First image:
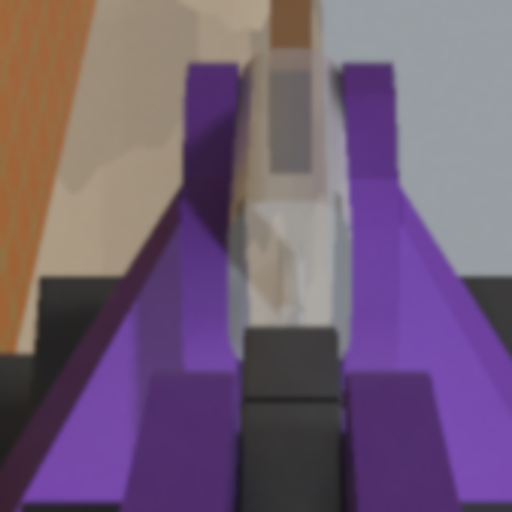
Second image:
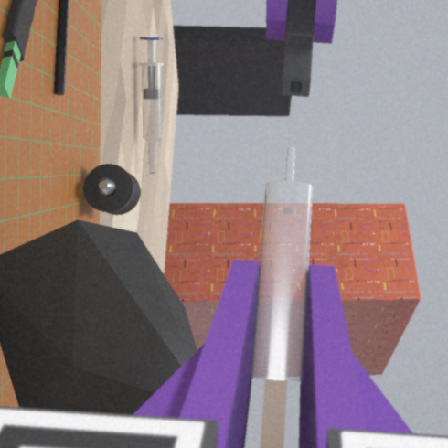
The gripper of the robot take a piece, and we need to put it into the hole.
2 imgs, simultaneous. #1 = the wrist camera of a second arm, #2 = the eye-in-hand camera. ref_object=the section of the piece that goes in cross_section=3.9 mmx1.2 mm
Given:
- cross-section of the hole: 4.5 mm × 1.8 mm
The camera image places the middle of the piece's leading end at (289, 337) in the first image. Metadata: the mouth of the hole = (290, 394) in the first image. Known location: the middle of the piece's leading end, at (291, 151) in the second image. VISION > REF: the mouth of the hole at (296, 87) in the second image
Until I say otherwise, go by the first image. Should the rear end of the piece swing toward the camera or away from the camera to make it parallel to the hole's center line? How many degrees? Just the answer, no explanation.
0 degrees
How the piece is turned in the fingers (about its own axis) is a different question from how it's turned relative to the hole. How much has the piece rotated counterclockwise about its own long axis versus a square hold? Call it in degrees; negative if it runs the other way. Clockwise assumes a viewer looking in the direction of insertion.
0
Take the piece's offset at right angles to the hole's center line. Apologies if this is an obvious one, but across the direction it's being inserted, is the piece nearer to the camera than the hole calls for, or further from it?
further
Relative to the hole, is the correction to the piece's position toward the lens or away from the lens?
Toward the lens
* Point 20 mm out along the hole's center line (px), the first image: (290, 230)
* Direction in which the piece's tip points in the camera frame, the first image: [0.00, 0.31, -0.95]
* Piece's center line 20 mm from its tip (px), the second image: (282, 284)
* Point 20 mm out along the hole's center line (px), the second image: (287, 208)
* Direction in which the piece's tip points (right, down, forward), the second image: [0.06, -0.95, 0.32]
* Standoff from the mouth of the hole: 11.7 mm
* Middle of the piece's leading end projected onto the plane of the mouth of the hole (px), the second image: (296, 80)
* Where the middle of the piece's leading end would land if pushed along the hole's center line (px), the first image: (289, 443)
